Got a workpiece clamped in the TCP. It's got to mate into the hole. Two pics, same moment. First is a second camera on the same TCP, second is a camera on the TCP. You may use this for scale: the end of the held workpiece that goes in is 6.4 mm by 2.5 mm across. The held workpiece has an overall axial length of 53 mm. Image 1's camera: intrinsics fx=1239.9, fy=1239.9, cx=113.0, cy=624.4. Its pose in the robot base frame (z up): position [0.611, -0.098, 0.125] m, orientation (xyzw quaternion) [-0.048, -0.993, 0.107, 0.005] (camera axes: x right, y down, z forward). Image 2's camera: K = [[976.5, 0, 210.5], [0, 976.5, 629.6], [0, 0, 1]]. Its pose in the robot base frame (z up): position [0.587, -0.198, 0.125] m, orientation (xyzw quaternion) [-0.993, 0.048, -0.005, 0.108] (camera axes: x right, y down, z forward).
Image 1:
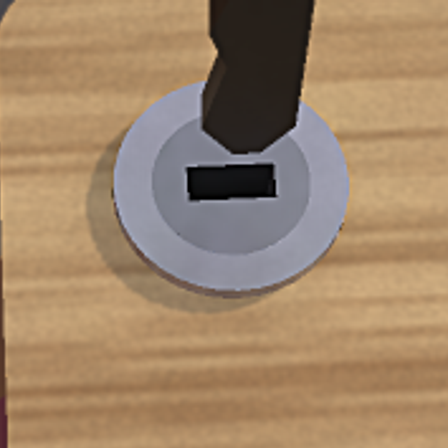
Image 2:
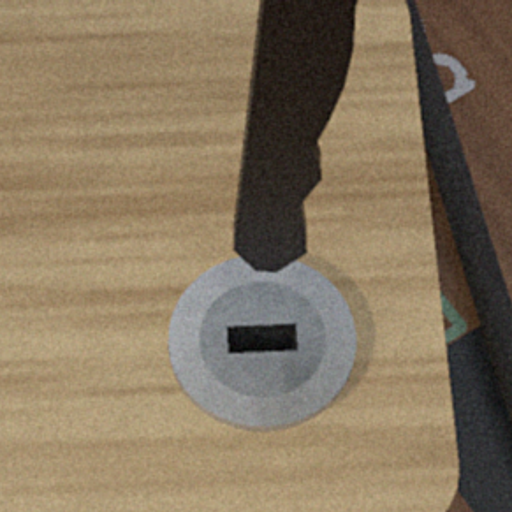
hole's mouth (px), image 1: (231, 182)
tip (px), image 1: (245, 137)
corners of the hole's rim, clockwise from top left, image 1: (186, 167), (273, 163), (276, 197), (188, 201)
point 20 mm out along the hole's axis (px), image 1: (261, 0)
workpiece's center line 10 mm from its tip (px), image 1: (254, 42)
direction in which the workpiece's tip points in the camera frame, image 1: [0.05, 0.21, 0.98]
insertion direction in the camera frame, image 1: [0.00, 0.21, 0.98]
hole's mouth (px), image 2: (262, 338)
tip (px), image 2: (266, 259)
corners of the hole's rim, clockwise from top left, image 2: (226, 326), (296, 323), (298, 351), (228, 354)
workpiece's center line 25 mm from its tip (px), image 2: (308, 28)
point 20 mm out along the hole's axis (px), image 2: (275, 207)
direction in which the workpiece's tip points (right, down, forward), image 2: [-0.05, 0.22, 0.97]
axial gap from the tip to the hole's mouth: 9.4 mm
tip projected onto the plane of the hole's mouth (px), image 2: (261, 316)
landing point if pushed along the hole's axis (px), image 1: (232, 210)

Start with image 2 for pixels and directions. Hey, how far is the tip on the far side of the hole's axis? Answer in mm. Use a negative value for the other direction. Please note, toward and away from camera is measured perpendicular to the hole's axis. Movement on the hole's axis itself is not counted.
2.4

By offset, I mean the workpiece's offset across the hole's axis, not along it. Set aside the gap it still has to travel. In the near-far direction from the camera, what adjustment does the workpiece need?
Move it nearer the camera.

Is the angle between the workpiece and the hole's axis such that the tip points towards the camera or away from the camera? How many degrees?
towards, 0.5 degrees

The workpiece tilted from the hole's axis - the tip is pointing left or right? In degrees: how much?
left, 2.9 degrees

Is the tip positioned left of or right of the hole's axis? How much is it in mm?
left, 0.3 mm

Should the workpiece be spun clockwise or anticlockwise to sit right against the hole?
anticlockwise

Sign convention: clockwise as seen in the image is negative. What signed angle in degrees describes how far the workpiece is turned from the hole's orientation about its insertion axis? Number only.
-2.8
